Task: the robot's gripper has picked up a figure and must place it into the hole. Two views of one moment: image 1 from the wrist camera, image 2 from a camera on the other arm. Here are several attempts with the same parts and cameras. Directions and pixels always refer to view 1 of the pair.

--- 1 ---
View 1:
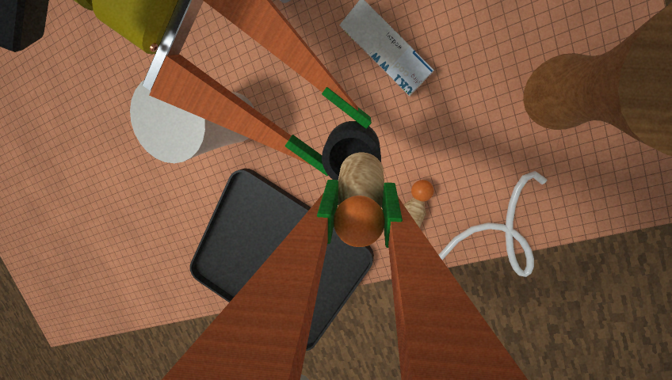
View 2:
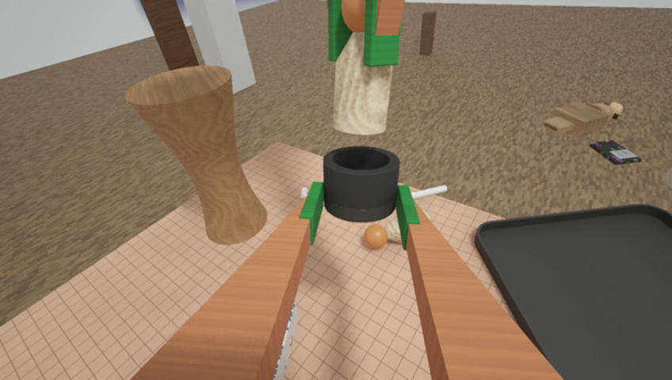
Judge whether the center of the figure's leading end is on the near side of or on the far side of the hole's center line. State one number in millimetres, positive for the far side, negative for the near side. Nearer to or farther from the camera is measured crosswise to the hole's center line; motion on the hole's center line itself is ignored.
2.7

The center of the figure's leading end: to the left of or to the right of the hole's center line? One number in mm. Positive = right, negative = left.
6.8

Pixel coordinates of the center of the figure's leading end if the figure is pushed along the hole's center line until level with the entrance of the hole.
(362, 164)

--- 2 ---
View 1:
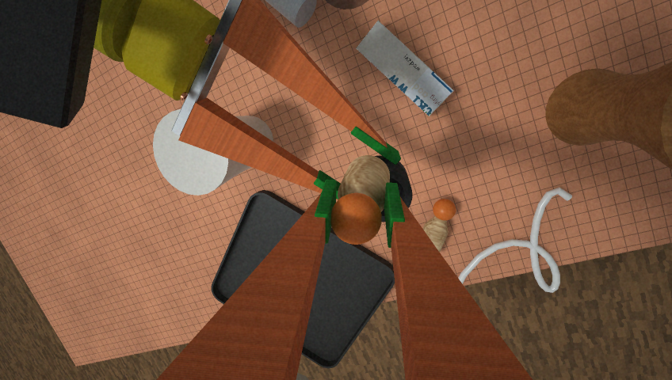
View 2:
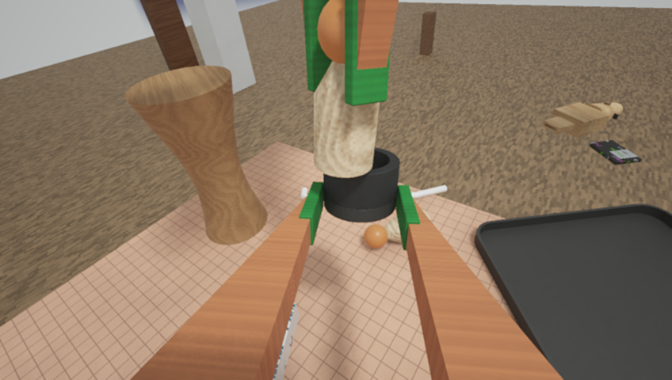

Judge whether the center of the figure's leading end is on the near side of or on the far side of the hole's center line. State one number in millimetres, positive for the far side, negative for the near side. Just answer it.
-15.9

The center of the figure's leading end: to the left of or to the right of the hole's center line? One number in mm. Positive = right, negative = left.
-7.3

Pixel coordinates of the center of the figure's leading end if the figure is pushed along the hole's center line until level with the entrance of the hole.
(368, 172)
